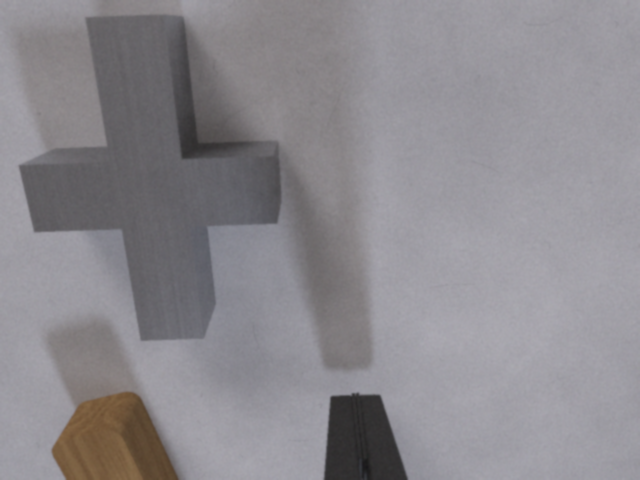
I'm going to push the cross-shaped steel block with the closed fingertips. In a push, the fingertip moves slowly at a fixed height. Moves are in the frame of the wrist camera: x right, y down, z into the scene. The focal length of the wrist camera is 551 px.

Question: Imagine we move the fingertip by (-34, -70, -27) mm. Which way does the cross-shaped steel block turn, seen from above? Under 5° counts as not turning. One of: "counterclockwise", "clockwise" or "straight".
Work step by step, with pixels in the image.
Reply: The push goes from (355, 404) to (233, 168).
In the image, it goes mostly up.
The center of mass is at (161, 184).
The push's line passes right of the center of mass.
Pushing up, right of the center of mass, turns it counterclockwise.
Answer: counterclockwise
